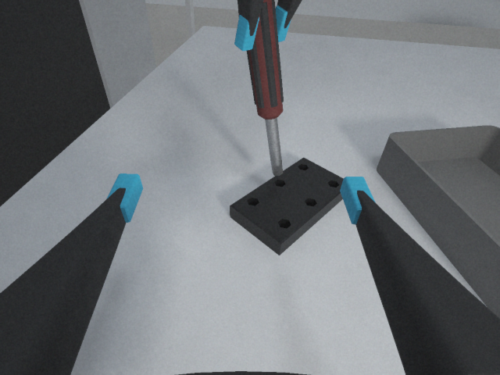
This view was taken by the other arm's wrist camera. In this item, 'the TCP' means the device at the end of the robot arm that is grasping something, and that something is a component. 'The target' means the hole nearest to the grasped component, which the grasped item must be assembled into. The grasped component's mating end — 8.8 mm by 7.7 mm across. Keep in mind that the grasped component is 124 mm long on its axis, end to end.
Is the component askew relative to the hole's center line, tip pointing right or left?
right
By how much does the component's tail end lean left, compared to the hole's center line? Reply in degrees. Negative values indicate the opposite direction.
11
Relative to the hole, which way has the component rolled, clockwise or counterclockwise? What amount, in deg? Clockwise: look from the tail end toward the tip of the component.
Hard to tell from this view: somewhere between 15° clockwise and 20° counterclockwise. I'd look again from closer, or from another side.
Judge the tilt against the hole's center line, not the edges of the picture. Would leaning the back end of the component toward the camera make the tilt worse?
No
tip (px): (277, 173)
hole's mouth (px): (279, 183)
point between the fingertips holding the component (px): (260, 42)
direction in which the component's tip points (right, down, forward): [0.15, 0.79, 0.60]
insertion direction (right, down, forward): [-0.03, 0.75, 0.66]
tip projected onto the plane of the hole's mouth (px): (276, 182)
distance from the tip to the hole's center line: 2.8 mm
